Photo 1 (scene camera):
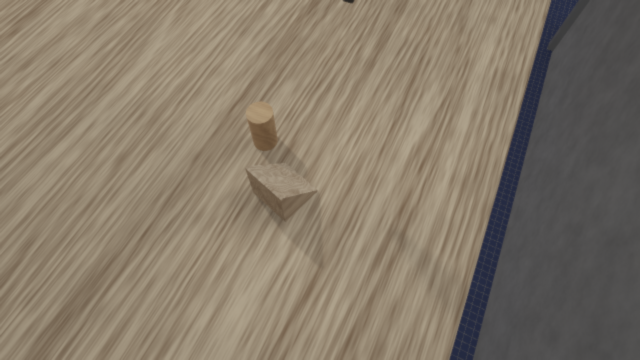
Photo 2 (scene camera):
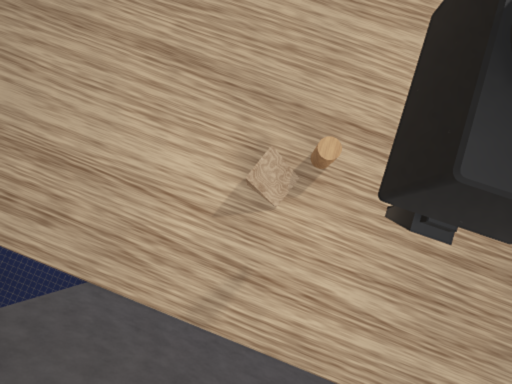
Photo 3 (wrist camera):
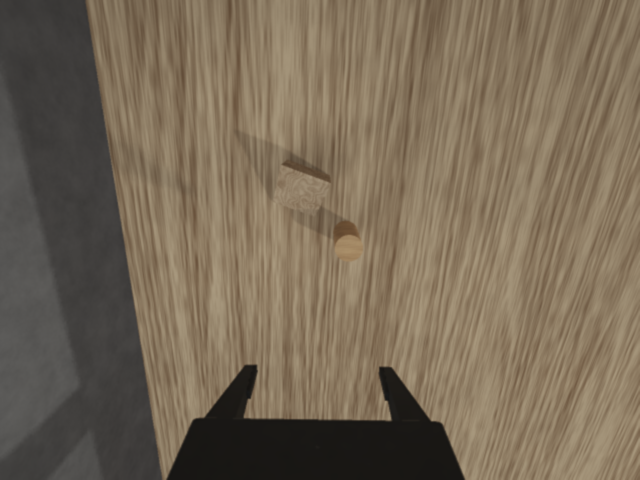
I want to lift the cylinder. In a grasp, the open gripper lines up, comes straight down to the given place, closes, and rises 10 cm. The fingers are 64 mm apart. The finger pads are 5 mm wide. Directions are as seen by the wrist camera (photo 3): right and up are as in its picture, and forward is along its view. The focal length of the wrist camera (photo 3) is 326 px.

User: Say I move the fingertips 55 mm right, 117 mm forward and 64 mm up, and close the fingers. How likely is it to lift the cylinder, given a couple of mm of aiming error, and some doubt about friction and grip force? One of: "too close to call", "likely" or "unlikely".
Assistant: unlikely

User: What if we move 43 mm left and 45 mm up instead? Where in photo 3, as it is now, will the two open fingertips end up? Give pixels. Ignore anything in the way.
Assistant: [175, 283] and [296, 284]

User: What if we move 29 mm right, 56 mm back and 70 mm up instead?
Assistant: [307, 234] and [487, 237]

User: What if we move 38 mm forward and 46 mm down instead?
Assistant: [269, 416] and [368, 418]
